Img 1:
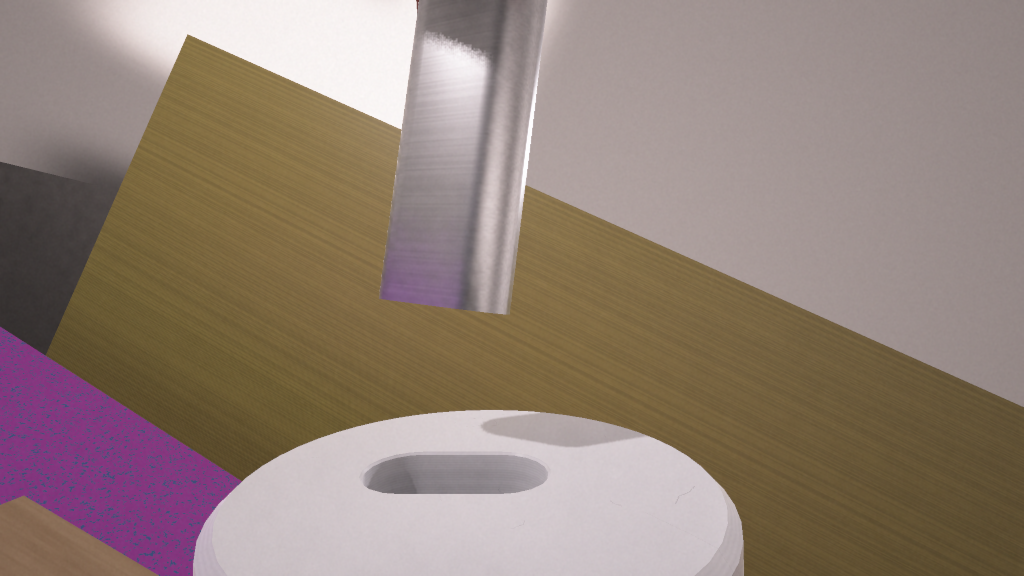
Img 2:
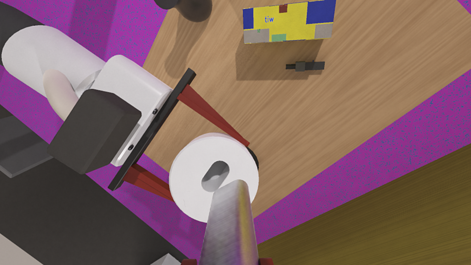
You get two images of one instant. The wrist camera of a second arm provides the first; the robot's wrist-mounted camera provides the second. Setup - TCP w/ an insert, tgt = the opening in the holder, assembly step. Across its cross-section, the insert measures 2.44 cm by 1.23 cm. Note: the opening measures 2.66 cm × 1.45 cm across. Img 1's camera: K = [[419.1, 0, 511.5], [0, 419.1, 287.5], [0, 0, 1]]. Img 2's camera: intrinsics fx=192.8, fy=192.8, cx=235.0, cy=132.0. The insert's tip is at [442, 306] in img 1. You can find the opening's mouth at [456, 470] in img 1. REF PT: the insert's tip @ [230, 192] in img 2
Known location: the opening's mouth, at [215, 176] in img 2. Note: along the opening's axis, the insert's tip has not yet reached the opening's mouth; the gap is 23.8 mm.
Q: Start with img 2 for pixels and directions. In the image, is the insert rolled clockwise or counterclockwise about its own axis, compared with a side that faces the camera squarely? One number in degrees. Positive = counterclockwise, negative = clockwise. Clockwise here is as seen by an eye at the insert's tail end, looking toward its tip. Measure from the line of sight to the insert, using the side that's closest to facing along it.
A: 32
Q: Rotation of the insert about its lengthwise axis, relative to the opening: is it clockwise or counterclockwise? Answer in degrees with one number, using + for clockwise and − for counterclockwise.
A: 25
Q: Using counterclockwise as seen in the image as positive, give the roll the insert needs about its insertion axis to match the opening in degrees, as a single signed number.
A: 25
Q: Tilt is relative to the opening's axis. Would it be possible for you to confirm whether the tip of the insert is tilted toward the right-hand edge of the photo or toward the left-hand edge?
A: It is tilted toward the right-hand edge.
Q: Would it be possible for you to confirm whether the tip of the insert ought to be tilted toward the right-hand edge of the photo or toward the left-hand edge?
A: It ought to be tilted toward the left-hand edge.
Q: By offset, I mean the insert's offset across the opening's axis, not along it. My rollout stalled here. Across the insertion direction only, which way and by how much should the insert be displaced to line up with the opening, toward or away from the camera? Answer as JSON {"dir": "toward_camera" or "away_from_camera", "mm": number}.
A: {"dir": "toward_camera", "mm": 3}
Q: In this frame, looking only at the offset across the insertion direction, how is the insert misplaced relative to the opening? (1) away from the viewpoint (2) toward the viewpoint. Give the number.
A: 1
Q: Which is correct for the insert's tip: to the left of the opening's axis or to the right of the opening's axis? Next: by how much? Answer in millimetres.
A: right, 11 mm
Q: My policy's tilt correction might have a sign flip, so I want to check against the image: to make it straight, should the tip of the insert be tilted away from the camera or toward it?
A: The tip should be tilted away from the camera.
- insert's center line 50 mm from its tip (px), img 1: [478, 26]
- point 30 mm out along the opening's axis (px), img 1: [457, 264]
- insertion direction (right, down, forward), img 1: [0.00, 1.00, -0.04]
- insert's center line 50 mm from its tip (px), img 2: [227, 259]
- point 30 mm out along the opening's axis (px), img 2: [213, 193]
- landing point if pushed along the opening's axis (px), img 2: [229, 179]
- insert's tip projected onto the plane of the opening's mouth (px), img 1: [441, 446]
